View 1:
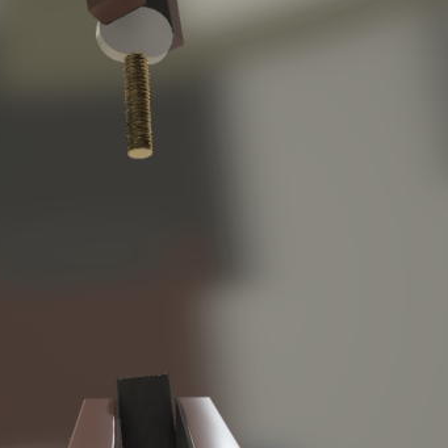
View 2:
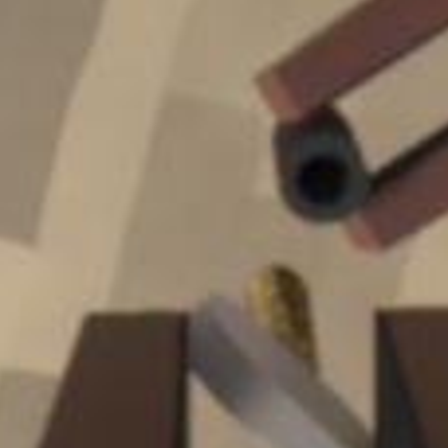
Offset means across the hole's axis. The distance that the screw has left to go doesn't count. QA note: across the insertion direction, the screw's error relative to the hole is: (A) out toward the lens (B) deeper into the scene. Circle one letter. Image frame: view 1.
B
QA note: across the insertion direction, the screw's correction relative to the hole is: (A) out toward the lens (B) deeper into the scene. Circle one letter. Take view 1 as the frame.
A
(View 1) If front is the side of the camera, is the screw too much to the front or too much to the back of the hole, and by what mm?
Too much to the back, 7.6 mm.
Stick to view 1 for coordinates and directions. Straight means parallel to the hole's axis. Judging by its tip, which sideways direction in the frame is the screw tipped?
Left
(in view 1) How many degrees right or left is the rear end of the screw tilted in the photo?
3° right.
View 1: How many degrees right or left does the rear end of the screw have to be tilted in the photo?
3° left.
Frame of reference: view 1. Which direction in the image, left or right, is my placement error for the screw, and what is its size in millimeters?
Right, 6.3 mm
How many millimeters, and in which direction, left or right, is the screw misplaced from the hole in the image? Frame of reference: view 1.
6.3 mm, right
